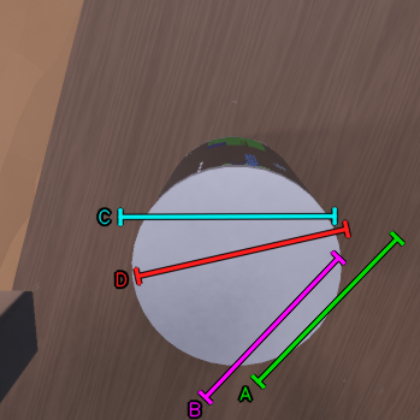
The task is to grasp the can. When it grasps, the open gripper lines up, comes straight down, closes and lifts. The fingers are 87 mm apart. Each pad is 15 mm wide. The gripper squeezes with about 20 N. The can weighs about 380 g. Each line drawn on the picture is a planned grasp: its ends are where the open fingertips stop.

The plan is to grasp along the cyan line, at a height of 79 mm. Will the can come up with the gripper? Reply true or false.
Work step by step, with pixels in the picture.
Open fingertips: (120, 216) and (334, 216)
Way in: clear.
The fingers overlap it by 31 mm from their tips.
Width at the pads: 72 mm
Once gripped, the pads press on it about 10° from head-on.
Weight: about 380 g
Center of mass: (234, 229), 12 mm horizontally from the middle of where it's gripped
The pads can hold that.
Answer: true
